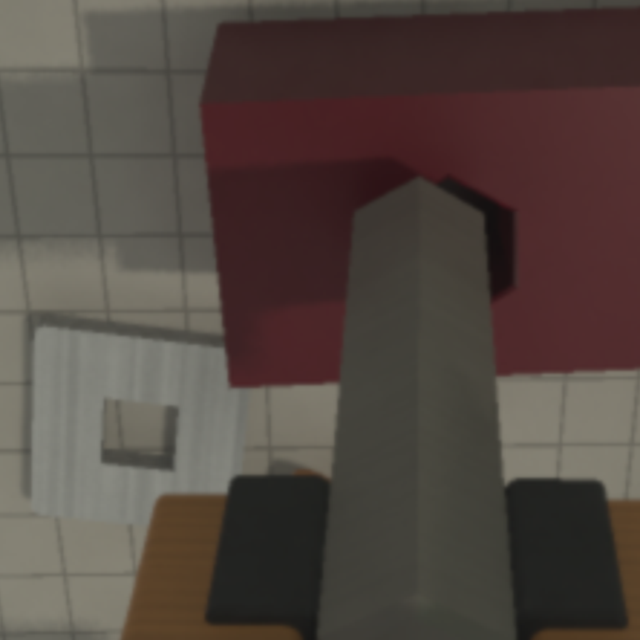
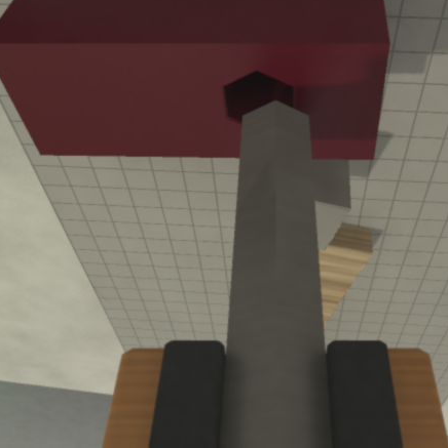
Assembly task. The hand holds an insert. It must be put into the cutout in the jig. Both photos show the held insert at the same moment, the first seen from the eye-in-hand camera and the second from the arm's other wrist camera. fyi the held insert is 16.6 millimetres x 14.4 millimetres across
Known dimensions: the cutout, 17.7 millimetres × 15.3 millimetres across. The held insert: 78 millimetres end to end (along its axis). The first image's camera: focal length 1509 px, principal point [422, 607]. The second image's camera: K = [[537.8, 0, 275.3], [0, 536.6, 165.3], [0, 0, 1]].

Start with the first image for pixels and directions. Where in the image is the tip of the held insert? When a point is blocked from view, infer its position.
[418, 243]
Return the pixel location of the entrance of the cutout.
[449, 253]
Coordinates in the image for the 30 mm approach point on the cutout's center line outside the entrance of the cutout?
[470, 362]
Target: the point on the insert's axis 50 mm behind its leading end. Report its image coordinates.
[417, 485]
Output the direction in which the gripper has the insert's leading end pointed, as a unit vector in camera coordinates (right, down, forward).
[0.00, -0.61, 0.79]
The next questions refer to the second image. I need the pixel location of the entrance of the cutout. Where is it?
[259, 103]
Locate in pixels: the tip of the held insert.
[275, 126]
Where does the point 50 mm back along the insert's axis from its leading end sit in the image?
[275, 330]
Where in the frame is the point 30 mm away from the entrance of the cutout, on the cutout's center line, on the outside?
[247, 208]
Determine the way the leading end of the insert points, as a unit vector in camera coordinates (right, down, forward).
[0.00, -0.70, 0.72]
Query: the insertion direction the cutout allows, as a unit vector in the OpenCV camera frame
[0.06, -0.74, 0.67]
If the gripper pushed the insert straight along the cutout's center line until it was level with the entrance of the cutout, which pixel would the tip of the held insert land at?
[276, 113]
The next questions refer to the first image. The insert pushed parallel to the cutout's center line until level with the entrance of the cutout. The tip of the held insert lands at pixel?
[416, 229]
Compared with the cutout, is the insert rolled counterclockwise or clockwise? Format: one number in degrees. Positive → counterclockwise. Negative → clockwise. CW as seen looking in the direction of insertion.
-2
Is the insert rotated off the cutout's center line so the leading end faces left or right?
right
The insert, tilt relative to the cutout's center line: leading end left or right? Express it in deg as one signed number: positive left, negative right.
-4
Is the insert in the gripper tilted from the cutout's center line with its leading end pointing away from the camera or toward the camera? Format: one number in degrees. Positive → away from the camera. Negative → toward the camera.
-3
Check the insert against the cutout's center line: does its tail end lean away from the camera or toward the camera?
away
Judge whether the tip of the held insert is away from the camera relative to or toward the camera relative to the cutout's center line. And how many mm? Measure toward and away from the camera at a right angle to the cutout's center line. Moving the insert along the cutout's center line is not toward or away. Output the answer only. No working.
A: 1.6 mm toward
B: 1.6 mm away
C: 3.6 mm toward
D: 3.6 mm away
C
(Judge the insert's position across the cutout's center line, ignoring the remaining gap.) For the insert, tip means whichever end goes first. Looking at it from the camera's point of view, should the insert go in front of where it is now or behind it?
behind
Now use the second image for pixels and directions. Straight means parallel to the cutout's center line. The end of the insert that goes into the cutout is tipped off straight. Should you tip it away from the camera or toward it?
toward
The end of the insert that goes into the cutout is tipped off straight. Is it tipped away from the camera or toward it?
away
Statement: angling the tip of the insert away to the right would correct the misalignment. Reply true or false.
true
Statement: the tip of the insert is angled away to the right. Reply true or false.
false
